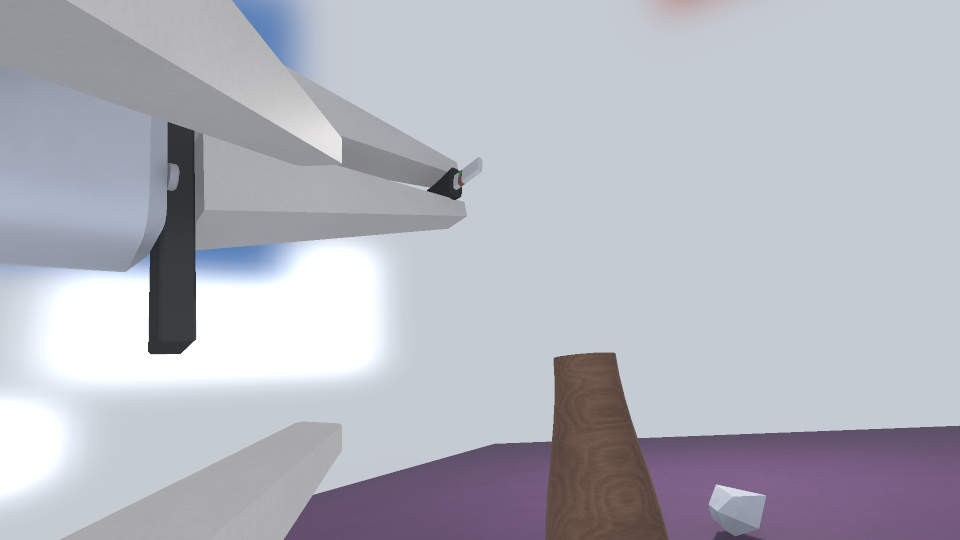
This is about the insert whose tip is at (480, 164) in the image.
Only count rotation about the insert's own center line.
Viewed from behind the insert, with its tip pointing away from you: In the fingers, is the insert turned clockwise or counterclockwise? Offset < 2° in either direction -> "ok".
Counterclockwise
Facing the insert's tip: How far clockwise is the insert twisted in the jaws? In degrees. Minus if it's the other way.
16
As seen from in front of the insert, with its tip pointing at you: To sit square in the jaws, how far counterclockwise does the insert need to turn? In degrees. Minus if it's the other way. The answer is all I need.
16
